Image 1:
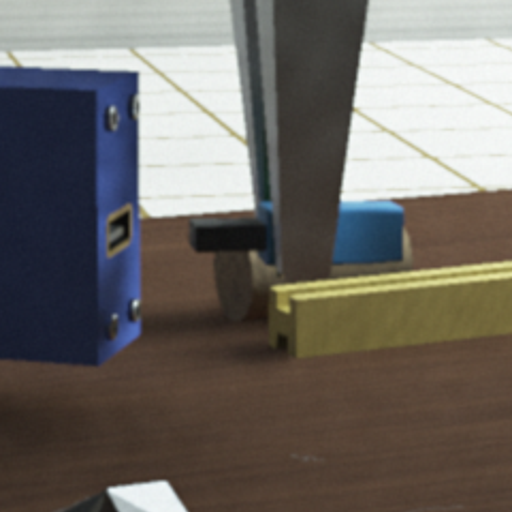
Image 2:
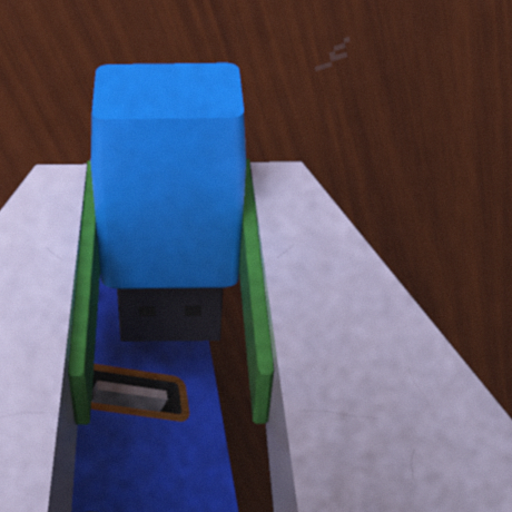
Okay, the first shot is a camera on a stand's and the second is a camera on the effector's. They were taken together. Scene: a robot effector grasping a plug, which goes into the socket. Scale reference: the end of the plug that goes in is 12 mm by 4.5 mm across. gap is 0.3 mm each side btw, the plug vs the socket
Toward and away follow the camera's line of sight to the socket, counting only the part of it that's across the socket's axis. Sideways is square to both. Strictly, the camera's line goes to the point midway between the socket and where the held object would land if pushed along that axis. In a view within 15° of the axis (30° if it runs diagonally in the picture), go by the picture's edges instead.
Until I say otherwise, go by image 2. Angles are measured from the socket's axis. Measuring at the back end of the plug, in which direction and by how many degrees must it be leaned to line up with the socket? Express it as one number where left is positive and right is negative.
-19°
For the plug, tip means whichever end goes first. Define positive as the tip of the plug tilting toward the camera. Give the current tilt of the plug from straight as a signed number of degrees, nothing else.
-10
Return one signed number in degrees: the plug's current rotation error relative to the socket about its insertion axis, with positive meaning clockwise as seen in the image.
5
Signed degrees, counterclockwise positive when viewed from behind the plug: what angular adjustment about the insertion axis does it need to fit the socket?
+5
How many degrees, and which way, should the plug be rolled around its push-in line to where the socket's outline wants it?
5° counterclockwise.
